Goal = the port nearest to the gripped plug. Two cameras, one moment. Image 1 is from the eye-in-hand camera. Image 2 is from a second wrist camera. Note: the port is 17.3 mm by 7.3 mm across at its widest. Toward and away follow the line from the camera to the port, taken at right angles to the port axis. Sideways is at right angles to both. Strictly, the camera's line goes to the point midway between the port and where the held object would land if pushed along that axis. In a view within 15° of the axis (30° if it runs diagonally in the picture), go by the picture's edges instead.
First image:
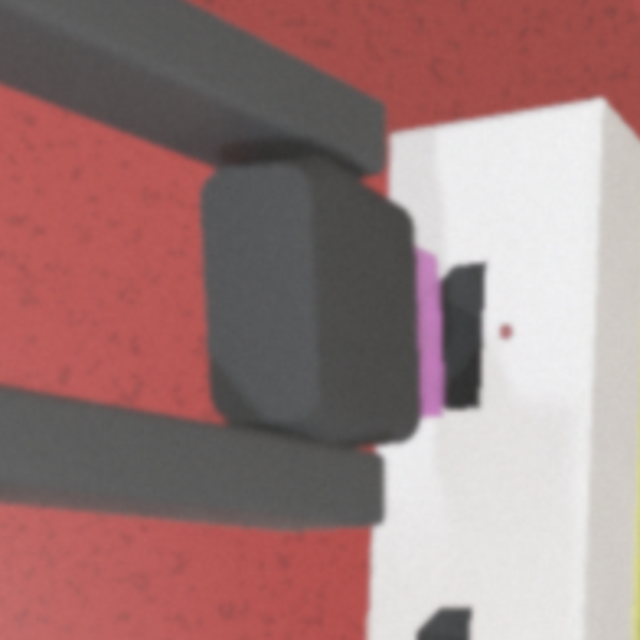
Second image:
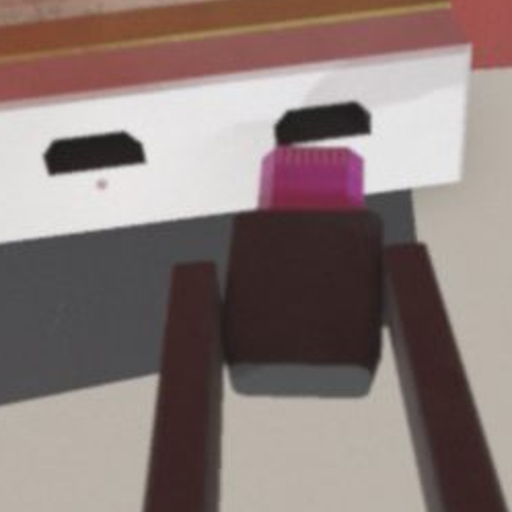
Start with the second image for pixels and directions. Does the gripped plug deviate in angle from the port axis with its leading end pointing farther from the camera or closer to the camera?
closer
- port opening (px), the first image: (456, 337)
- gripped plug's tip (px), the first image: (409, 339)
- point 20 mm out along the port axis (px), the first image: (363, 283)
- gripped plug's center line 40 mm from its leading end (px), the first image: (268, 297)
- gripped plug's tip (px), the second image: (313, 160)
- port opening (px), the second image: (322, 123)
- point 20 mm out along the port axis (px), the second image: (342, 188)
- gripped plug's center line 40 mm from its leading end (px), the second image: (300, 370)
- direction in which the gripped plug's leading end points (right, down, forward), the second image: [0.05, -0.85, 0.53]
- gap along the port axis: 0.0107 m
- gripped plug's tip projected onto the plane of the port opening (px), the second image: (304, 126)
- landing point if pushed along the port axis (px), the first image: (456, 364)
